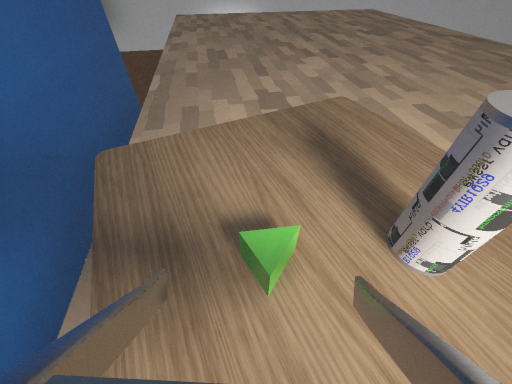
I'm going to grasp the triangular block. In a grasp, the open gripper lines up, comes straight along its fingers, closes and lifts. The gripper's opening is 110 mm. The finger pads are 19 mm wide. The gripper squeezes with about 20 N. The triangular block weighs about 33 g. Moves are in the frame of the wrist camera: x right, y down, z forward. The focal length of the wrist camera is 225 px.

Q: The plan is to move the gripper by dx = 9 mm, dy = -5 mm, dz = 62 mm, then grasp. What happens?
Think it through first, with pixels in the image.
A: Open fingertips: (205, 249) and (332, 253)
Their height above the table: 11 mm
Way in: clear.
The fingers overlap it by 42 mm from their tips.
Width at the pads: 46 mm
Once gripped, the pads press on it about 15° from head-on.
Weight: about 33 g
Center of mass: (269, 255)
The pads can hold that.
Answer: It's held firmly, and lifts cleanly.

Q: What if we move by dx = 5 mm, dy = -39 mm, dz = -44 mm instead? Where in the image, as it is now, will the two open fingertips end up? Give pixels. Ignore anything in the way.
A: (137, 231) and (417, 240)

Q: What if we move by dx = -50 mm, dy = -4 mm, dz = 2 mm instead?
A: (85, 276) and (267, 283)

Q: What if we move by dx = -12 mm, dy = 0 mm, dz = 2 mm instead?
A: (148, 282) and (331, 290)

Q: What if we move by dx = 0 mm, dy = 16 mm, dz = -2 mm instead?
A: (166, 312) and (355, 320)

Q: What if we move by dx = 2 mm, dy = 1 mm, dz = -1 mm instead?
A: (170, 286) and (358, 293)

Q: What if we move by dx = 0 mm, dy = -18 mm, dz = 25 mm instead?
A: (181, 244) and (338, 250)

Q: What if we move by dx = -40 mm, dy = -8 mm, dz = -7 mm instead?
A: (91, 274) and (286, 282)

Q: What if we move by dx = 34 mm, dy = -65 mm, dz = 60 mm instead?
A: (234, 180) and (363, 184)
